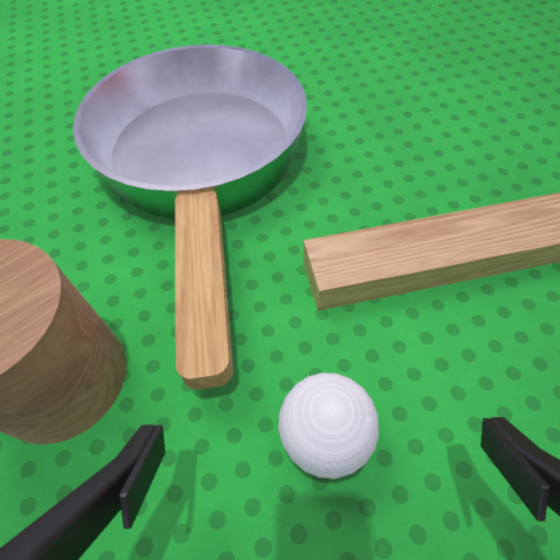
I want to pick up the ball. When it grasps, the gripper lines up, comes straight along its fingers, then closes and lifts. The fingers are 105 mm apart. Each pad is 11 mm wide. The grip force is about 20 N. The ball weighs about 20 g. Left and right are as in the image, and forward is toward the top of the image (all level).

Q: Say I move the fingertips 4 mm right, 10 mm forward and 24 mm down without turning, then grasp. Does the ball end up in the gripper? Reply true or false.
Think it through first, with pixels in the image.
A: Open fingertips: (194, 424) and (462, 419)
Their height above the table: 24 mm
Way in: clear.
The fingers overlap it by 17 mm from their tips.
Width at the pads: 38 mm
Once gripped, the pads press on it about 15° from head-on.
Weight: about 20 g
Center of mass: (328, 423)
The pads can hold that.
Answer: true

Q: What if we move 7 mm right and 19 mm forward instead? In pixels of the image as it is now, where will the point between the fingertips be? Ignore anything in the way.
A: (337, 379)

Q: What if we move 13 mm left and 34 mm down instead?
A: (283, 454)

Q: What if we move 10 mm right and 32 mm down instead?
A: (342, 453)

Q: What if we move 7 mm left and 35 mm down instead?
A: (298, 455)

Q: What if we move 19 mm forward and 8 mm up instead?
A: (319, 370)

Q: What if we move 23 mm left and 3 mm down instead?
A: (252, 437)

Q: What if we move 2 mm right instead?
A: (326, 435)
